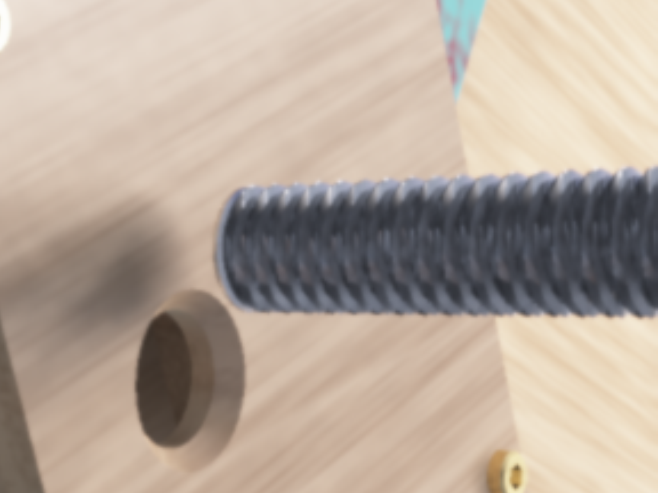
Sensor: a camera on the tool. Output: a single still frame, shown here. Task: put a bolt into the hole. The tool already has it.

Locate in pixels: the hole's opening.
[192, 380]
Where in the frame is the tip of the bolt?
[243, 249]
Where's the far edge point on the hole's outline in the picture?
[233, 380]
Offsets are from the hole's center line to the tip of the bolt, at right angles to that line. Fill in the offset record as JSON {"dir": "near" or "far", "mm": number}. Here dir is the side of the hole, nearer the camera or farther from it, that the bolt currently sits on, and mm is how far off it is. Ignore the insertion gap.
{"dir": "near", "mm": 2.1}
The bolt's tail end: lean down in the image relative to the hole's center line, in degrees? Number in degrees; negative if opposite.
-1.4
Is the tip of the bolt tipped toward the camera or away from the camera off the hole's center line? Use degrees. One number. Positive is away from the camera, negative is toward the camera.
-3.5
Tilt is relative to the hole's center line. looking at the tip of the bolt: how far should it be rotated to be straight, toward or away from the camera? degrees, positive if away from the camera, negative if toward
+3.5°
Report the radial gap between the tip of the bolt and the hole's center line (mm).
12.6
